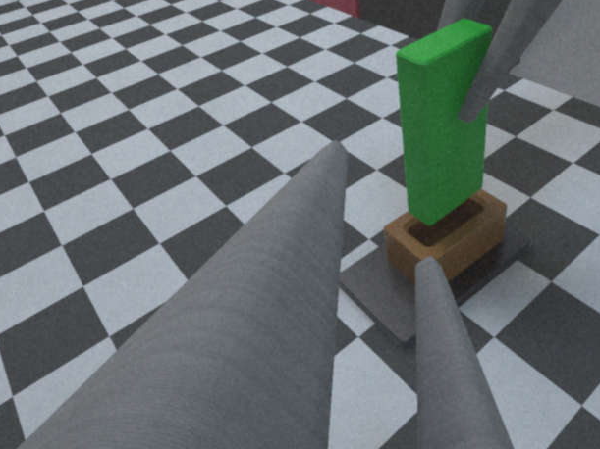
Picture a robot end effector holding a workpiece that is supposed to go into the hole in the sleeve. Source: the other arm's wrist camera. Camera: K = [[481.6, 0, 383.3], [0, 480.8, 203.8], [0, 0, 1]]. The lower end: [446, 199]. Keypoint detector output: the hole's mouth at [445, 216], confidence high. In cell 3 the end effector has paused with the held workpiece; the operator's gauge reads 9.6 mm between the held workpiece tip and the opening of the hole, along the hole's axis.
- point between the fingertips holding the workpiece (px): [443, 109]
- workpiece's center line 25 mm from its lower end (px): [445, 156]
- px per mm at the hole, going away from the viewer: 1.5
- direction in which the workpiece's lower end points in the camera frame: [0.09, 0.73, 0.67]
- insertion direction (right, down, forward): [0.09, 0.73, 0.67]
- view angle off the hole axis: 46°
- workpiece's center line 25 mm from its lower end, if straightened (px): [445, 156]
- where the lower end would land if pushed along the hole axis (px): [446, 214]
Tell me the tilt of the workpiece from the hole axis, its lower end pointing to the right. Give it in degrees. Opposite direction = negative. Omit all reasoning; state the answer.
0
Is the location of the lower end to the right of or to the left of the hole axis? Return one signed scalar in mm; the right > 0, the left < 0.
0
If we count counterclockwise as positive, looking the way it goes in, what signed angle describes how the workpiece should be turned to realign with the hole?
-2°
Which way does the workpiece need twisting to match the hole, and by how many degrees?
Clockwise, 2°
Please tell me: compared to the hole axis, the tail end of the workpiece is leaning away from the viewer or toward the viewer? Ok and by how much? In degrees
0°
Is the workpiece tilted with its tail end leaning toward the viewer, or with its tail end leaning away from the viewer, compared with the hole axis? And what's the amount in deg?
0°
